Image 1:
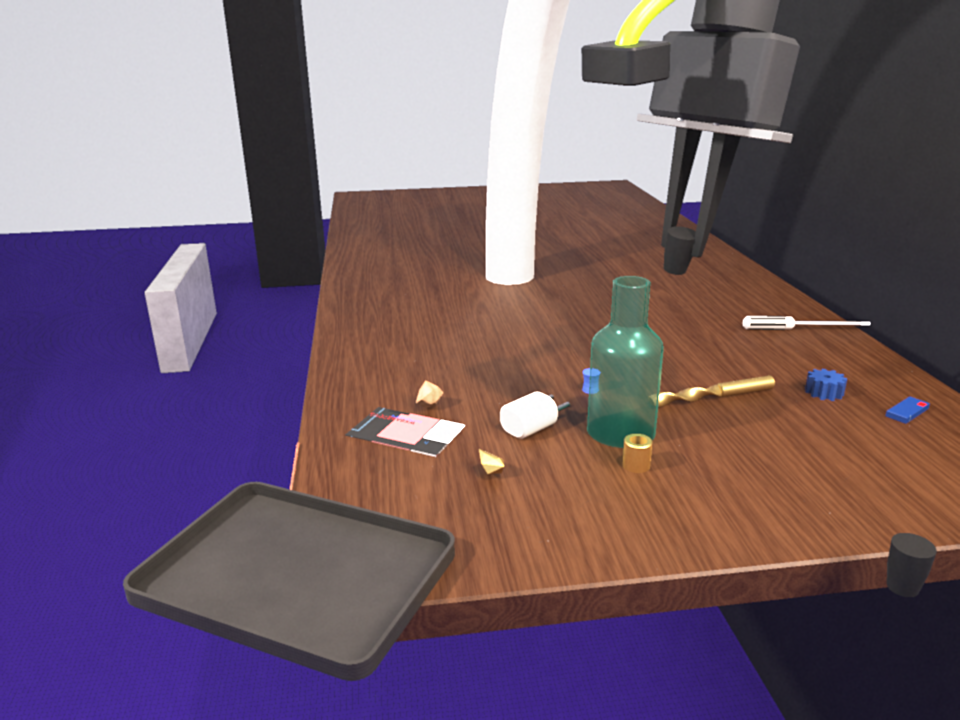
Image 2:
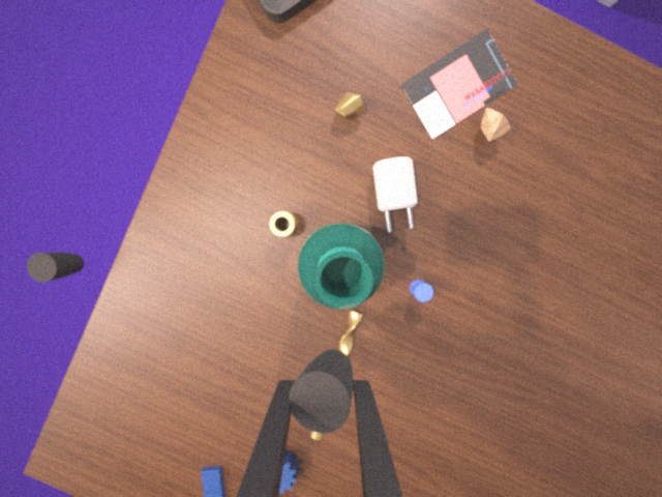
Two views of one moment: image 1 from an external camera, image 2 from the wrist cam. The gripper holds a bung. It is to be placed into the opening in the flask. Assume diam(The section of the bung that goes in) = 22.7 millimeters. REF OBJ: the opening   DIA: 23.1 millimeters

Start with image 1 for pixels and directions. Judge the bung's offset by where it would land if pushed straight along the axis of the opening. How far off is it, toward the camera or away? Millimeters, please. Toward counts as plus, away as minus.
-27 mm
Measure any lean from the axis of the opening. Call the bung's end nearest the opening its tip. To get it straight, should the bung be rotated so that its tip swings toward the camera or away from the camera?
Toward the camera
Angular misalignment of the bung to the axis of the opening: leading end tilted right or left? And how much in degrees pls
7 degrees left
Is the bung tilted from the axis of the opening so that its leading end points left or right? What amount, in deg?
7 degrees left
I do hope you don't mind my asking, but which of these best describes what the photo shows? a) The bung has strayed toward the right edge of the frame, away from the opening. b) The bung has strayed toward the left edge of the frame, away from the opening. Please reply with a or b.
a
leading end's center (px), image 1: [674, 269]
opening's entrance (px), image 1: [631, 281]
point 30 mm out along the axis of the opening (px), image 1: [634, 243]
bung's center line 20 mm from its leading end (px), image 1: [680, 246]
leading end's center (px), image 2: [334, 367]
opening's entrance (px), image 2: [344, 280]
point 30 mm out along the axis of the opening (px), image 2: [347, 294]
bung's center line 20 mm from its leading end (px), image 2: [325, 387]
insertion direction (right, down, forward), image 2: [0.00, -0.08, 1.00]
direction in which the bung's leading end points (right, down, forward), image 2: [0.18, -0.06, 0.98]
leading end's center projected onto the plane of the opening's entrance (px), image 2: [333, 364]
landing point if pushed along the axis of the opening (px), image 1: [674, 273]
